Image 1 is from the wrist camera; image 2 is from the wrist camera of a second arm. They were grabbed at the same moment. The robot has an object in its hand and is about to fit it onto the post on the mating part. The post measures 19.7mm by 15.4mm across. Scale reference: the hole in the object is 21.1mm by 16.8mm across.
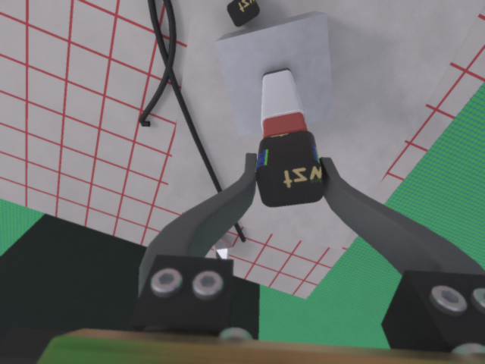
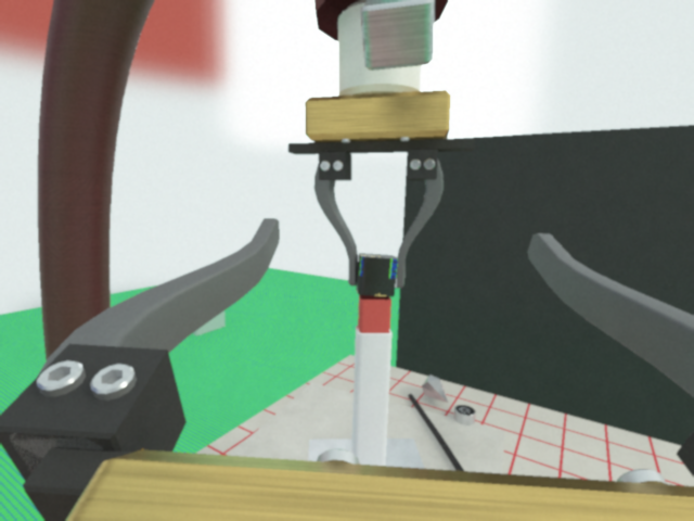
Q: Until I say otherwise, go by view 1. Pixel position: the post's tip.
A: [287, 148]
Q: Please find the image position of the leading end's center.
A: [288, 153]
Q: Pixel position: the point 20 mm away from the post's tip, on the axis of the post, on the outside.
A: [290, 169]
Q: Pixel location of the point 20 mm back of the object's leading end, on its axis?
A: [289, 178]
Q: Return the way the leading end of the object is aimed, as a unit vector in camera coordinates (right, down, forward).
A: [0.11, -0.54, 0.83]
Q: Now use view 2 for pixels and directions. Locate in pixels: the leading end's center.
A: [374, 292]
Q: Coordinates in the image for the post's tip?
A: [374, 296]
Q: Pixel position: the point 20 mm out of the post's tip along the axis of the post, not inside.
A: [376, 266]
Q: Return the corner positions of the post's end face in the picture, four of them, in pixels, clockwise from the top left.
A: [358, 293], [388, 294], [392, 300], [360, 299]
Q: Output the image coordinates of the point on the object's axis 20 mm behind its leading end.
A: [377, 262]
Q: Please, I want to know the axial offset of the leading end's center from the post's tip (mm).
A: 2.2 mm
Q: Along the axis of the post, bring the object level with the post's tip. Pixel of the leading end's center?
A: [374, 296]
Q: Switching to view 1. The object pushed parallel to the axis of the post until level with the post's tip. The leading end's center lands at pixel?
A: [288, 151]
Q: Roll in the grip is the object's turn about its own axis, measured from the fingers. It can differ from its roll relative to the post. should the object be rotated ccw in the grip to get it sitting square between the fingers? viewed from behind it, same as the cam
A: no
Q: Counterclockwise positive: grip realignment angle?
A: -16°
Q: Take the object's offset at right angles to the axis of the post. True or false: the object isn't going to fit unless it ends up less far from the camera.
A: True
